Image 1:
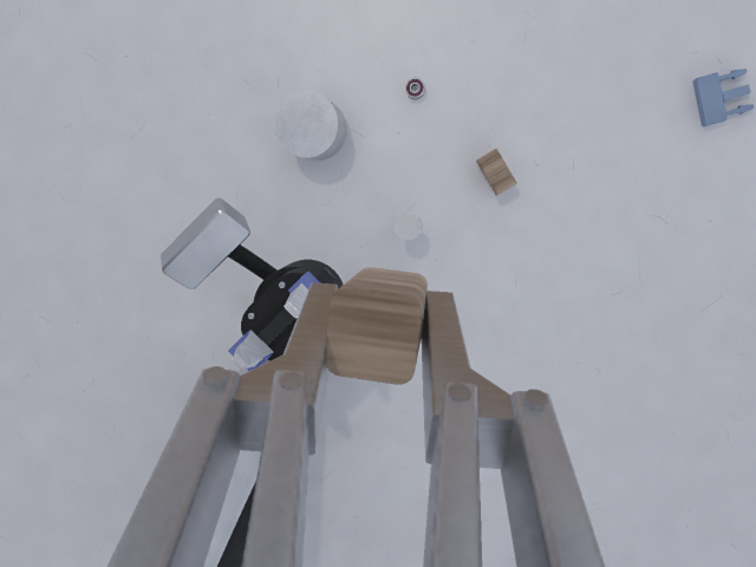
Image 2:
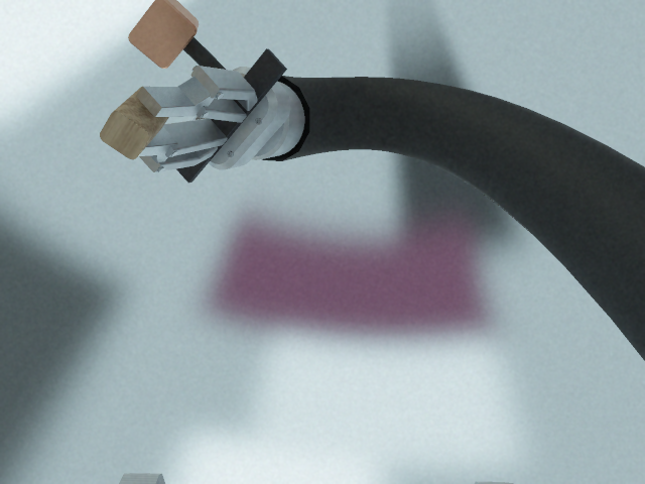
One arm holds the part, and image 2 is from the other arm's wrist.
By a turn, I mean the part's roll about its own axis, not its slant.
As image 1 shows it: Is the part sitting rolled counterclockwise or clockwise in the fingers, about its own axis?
clockwise
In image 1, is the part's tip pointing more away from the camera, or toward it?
away
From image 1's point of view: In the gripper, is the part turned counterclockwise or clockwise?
clockwise
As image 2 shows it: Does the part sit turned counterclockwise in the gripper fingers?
yes
